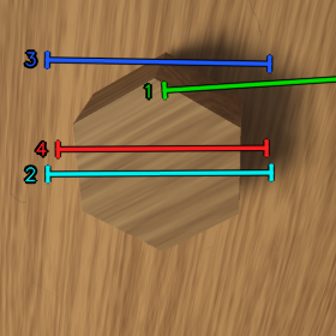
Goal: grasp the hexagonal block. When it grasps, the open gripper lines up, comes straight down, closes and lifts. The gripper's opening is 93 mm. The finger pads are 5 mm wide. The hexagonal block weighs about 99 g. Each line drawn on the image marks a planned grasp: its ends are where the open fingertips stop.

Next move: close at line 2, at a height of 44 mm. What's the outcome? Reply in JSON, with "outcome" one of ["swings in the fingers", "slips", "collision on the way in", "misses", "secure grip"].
{"outcome": "misses"}
